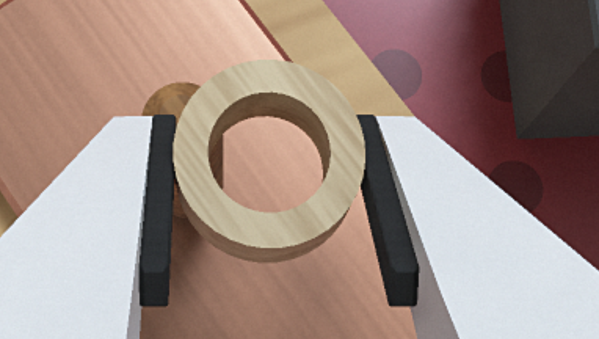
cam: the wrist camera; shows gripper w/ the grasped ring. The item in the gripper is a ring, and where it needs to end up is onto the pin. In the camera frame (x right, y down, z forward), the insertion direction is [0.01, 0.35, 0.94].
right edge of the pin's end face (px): [204, 116]
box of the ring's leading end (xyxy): [175, 85, 355, 263]

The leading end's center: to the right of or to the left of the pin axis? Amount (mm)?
8.7 mm right
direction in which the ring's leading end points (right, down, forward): [0.00, 0.36, 0.93]

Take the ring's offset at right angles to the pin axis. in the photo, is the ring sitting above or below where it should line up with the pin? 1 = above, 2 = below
2

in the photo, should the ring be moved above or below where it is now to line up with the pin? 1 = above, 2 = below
1
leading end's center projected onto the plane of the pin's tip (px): [264, 180]
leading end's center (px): [265, 172]

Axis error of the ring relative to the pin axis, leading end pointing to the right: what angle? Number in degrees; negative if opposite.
-1
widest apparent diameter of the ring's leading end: 181 px
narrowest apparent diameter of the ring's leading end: 176 px

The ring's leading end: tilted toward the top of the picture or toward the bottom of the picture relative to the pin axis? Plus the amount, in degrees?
0 deg
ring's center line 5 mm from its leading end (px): [267, 161]
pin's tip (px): [181, 116]
